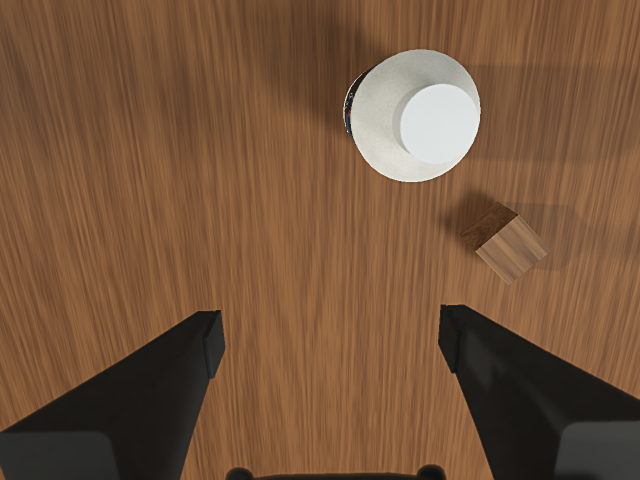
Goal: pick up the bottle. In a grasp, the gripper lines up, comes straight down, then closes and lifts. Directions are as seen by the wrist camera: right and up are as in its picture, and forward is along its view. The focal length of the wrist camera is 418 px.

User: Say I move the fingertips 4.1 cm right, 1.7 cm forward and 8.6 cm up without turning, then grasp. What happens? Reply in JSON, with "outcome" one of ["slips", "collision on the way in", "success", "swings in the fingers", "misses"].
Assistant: {"outcome": "success"}
